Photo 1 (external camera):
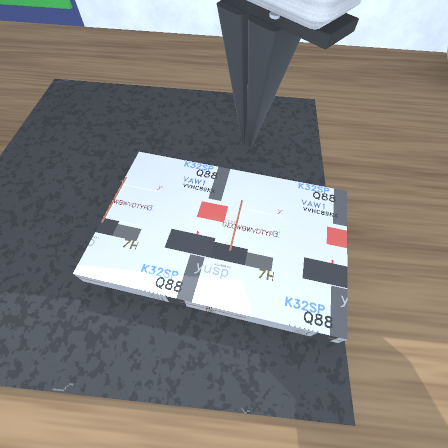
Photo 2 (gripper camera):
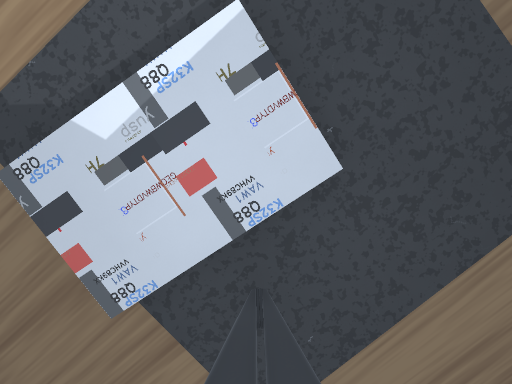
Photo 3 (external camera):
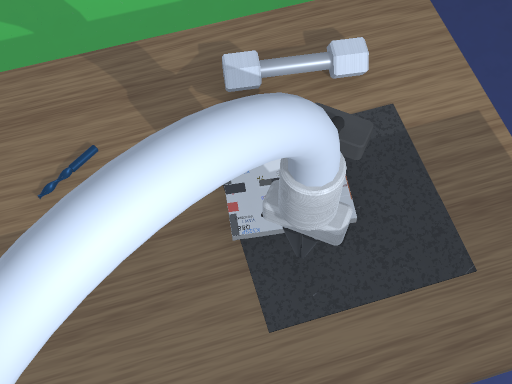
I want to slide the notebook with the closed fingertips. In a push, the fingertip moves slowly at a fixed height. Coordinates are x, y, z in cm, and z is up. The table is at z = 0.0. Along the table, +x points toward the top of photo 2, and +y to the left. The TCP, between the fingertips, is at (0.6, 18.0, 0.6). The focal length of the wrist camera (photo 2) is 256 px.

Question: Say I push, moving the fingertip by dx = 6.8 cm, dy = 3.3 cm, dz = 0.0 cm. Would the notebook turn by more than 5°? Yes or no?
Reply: Yes
